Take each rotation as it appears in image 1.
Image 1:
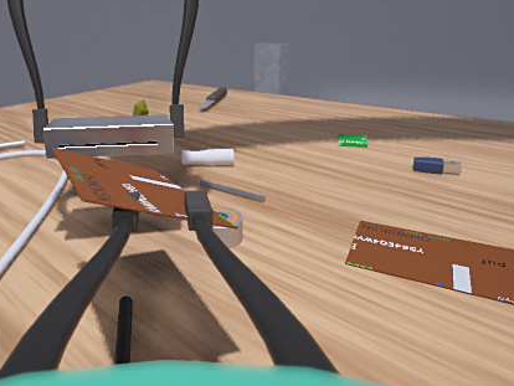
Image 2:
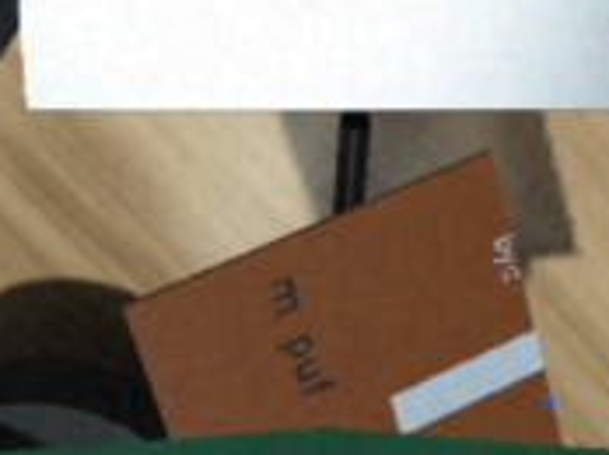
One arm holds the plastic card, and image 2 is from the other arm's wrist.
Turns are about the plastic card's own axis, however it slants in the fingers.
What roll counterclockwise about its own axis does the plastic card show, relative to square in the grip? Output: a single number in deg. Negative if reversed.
-18
